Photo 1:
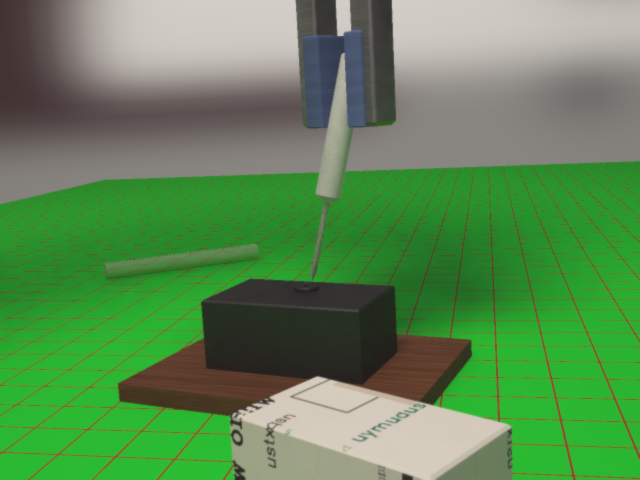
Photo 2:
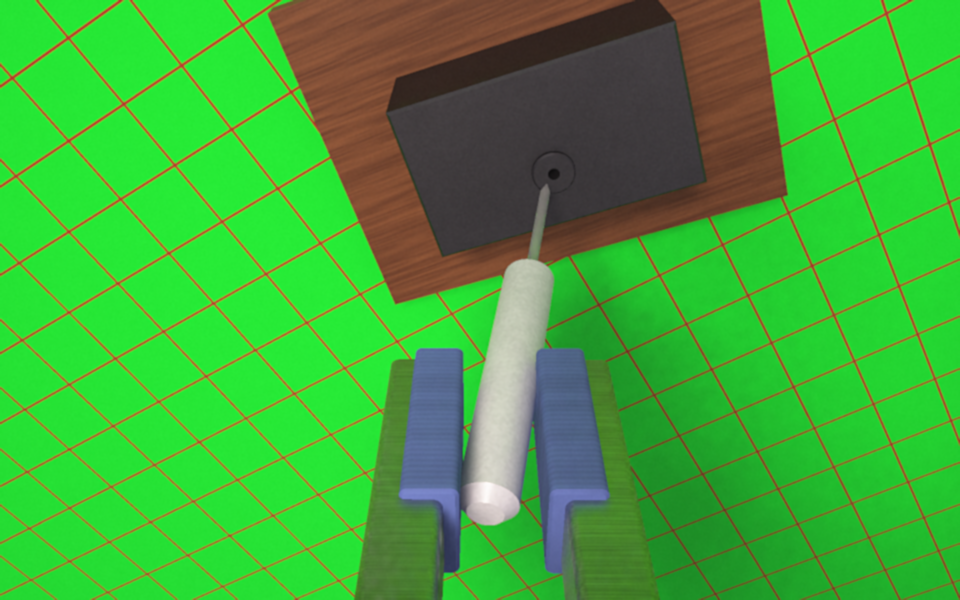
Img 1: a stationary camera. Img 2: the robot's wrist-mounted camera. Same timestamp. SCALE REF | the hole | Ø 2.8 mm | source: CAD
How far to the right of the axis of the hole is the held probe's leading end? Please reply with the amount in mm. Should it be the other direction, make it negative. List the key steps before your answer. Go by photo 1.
Tip at (312, 280), hole at (306, 285)
Gap along the axis ≈ 2.0 mm
Pushed straight in, it lands at (312, 285)
Its miss has a component of 6.0 px to the right
Scale that way ≈ 2.58 px/mm
Offset = 6.0 / 2.58 = 2.3 mm
=> 2.3
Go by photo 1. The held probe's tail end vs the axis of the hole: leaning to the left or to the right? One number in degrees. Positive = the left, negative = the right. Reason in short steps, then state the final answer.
Tip at (312, 280)
50 mm back along its center line: (336, 152)
If it were straight, that would be at (304, 150)
The difference has a component of 31.1 px to the right
At about 2.65 px/mm, that's 31.1 / 2.65 = 11.7 mm
Its tail end leans asin(11.7 / 50) = 14° that way, so its tip points to the left
=> -14
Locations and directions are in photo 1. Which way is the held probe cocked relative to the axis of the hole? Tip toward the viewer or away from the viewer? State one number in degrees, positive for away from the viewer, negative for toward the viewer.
-1
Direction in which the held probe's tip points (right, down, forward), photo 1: [-0.18, 0.97, 0.15]
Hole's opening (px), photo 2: (553, 174)
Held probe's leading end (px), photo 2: (546, 184)
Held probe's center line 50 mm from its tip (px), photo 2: (518, 337)
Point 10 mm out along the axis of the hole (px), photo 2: (557, 192)
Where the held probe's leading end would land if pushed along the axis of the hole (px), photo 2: (546, 180)
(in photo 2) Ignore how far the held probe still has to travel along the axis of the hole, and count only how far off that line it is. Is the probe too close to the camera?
No.
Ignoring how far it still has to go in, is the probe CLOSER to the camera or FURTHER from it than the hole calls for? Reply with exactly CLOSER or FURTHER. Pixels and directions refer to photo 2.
FURTHER
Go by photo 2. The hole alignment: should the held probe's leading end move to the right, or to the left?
Right
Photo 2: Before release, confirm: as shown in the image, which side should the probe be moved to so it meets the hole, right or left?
Right
